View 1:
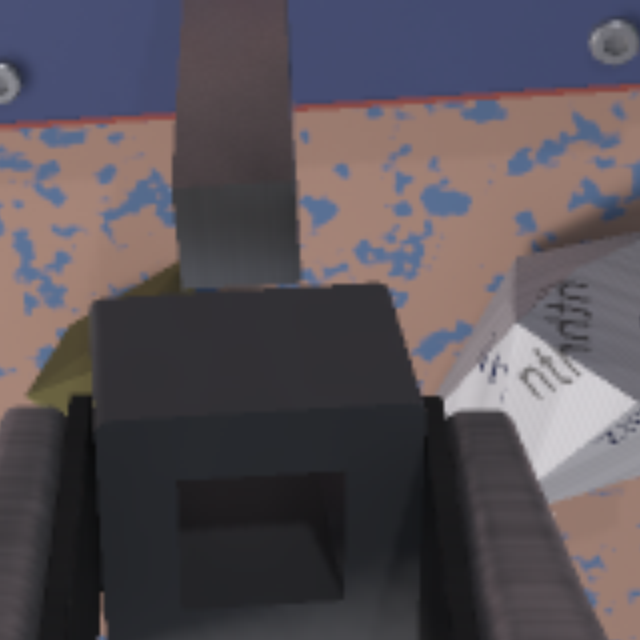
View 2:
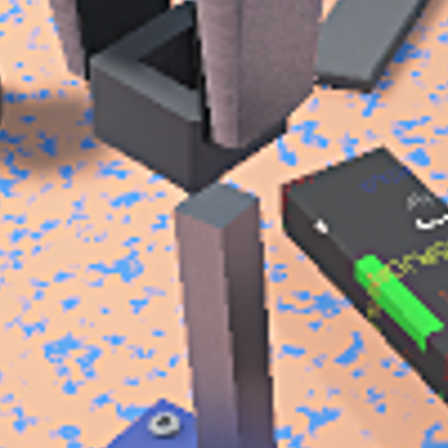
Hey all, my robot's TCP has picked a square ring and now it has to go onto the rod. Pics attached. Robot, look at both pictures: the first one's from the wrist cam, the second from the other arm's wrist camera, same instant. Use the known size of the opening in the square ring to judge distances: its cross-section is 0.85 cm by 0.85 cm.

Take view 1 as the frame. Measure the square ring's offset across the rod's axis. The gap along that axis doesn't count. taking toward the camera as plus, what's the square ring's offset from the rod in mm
-3 mm
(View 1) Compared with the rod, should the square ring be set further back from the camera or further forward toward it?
Further forward
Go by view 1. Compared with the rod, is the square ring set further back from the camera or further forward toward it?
Further back
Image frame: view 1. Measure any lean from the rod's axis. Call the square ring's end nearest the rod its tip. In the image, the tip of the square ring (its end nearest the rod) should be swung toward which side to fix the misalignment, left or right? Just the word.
right
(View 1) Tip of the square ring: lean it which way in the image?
Right
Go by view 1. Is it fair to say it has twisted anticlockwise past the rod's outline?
No
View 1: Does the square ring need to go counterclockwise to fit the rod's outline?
Yes
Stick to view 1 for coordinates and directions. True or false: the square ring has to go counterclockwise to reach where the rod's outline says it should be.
True.
